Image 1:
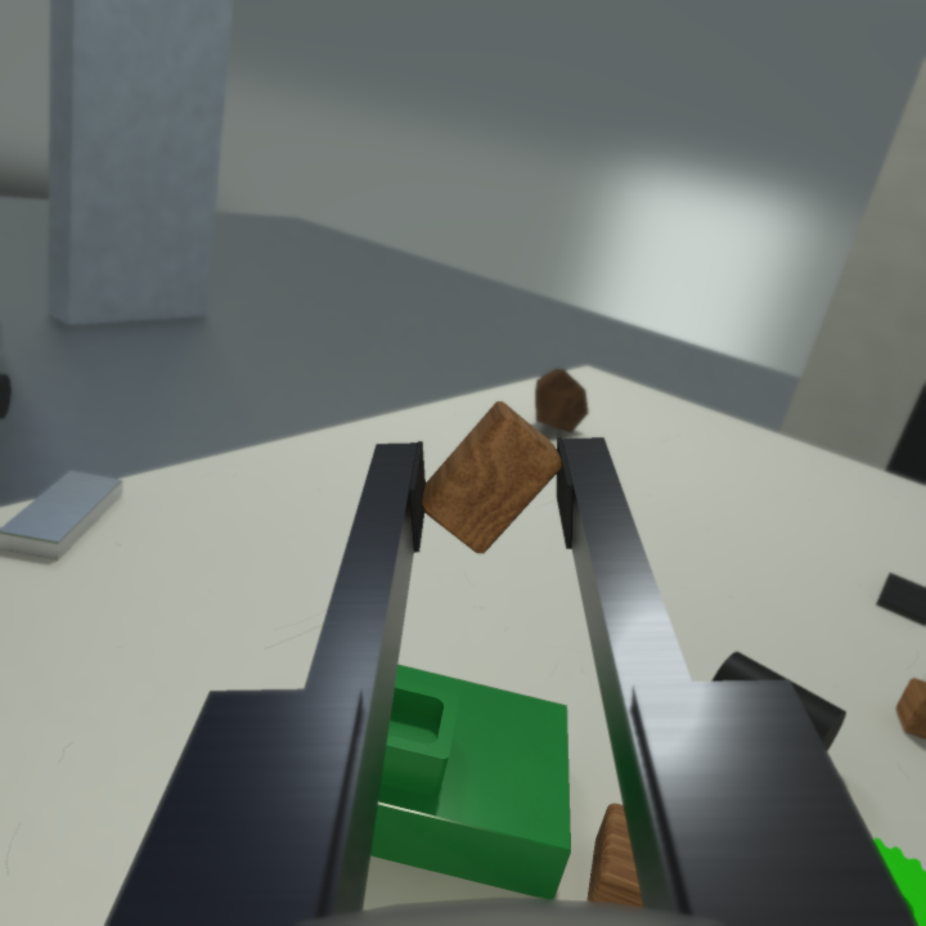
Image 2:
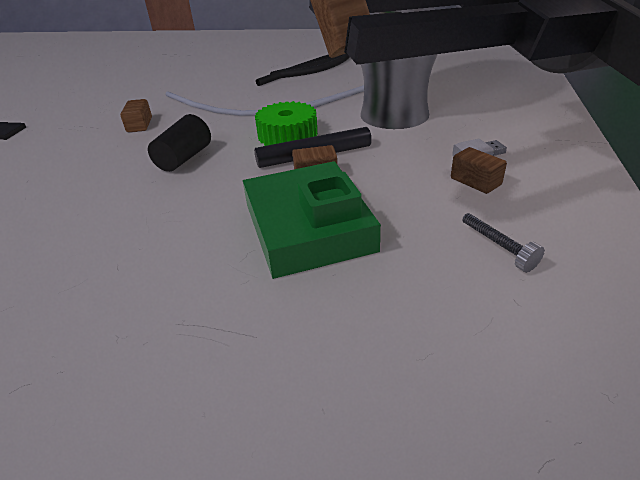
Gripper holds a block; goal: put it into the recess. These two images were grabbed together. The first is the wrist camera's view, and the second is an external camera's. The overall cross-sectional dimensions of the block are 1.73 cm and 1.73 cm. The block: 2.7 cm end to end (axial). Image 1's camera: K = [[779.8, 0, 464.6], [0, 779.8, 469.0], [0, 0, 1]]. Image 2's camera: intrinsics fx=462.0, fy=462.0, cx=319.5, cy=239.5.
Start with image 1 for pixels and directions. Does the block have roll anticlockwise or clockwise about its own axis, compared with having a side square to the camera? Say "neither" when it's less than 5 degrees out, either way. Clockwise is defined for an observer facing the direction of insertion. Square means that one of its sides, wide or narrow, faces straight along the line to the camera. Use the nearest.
anticlockwise
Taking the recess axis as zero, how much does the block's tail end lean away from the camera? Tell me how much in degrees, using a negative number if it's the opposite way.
10
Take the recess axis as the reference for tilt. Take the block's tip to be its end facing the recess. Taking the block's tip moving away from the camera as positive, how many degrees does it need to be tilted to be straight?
10°
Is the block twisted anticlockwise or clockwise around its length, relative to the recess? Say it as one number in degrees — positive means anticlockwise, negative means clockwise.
5
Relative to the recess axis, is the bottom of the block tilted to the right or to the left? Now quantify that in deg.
28 degrees left
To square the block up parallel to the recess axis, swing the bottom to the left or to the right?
right
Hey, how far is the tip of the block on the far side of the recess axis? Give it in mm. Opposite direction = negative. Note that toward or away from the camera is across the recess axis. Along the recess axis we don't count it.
-13.9
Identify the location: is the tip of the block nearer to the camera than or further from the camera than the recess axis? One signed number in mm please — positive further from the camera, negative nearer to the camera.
-13.9
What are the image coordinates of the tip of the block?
(450, 521)
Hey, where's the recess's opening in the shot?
(406, 713)
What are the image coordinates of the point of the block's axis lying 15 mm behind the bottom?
(495, 470)
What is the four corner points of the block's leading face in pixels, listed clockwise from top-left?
(423, 488), (475, 530), (479, 556), (422, 511)
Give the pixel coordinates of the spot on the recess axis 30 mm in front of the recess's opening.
(427, 620)
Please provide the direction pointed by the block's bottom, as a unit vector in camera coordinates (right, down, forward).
[-0.65, 0.74, 0.19]
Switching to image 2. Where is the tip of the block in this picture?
(353, 48)
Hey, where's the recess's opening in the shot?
(328, 188)
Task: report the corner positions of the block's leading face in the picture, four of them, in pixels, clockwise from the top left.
(330, 58), (342, 48), (376, 37), (362, 47)
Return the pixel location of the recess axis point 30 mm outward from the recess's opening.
(325, 132)
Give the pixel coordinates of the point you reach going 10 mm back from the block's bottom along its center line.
(345, 24)
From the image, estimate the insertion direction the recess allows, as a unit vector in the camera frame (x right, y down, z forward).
[0.06, 0.79, 0.62]
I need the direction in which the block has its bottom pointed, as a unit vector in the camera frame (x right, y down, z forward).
[0.34, 0.91, 0.22]
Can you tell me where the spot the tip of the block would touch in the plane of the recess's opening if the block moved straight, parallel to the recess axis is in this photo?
(354, 182)
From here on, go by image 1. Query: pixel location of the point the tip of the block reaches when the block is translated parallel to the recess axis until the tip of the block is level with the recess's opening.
(398, 750)
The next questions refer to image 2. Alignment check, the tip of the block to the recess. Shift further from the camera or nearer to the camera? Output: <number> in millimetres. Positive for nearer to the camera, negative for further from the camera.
4.8
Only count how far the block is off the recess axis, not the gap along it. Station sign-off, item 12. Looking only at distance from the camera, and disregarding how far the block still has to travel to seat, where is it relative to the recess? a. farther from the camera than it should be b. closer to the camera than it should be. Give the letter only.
a
